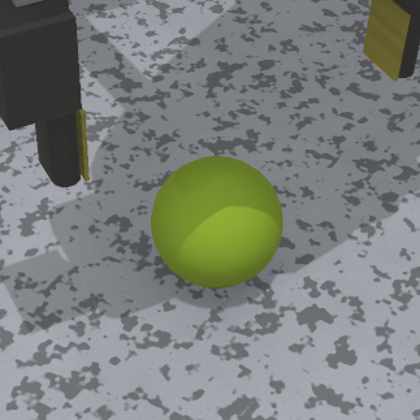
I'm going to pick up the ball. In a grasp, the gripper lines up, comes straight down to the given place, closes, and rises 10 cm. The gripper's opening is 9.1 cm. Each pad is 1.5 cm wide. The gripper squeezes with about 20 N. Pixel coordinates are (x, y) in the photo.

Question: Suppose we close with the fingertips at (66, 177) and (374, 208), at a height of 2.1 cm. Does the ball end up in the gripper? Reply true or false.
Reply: true
